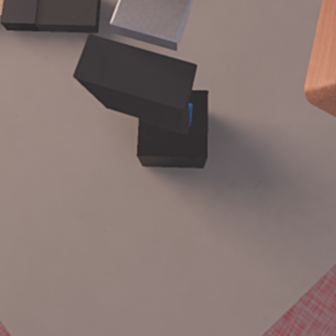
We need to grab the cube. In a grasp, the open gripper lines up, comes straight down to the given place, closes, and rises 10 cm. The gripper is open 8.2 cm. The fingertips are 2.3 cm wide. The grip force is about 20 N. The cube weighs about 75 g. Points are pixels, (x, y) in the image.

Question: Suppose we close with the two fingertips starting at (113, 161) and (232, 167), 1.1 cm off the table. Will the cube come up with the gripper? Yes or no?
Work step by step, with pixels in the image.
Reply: Way in: clear.
The fingers overlap it by 3.3 cm from their tips.
Width at the pads: 4.3 cm
Once gripped, the pads press on it head-on.
Weight: about 75 g
Center of mass: (173, 130), 1.9 cm horizontally from the middle of where it's gripped
The pads can hold that.
Answer: Yes
